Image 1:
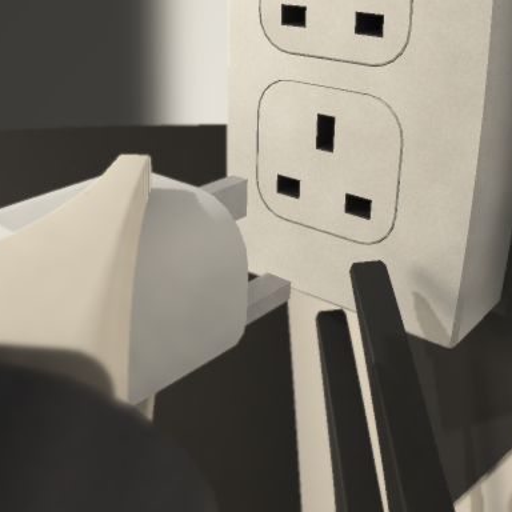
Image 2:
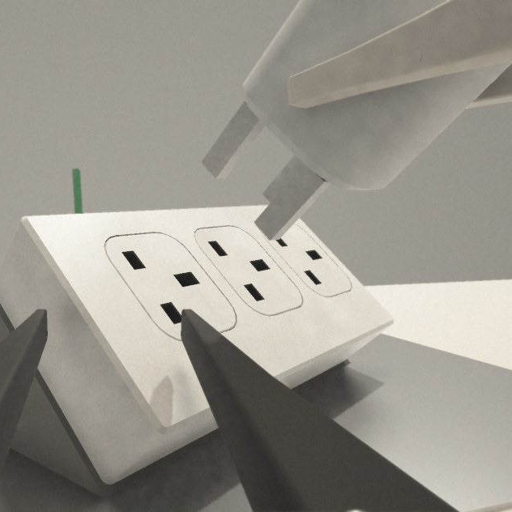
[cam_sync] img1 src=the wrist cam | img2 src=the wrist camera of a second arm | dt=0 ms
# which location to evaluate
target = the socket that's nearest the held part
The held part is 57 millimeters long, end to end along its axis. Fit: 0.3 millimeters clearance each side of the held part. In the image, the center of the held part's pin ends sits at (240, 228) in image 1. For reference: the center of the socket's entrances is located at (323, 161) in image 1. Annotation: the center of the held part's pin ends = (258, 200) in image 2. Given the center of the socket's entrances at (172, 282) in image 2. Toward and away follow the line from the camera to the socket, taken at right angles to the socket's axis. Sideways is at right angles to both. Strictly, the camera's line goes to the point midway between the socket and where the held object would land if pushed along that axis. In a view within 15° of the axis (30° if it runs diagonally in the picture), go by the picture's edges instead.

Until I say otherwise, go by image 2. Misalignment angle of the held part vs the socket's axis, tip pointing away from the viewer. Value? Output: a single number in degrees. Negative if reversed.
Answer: 0
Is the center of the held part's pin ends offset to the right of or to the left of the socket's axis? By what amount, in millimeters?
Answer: 4.3 mm right
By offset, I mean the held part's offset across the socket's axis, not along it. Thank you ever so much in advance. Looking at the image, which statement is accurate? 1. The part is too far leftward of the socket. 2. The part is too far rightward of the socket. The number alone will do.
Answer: 2
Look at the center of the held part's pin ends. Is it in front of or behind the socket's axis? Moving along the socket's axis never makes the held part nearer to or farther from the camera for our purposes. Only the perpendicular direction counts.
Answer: In front
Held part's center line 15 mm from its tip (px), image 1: (191, 250)
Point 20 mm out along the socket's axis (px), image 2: (207, 238)
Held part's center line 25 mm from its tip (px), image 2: (327, 118)
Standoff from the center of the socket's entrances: 40.7 mm
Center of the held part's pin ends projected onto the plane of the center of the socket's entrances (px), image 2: (175, 299)
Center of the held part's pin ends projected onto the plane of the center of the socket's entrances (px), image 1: (344, 181)
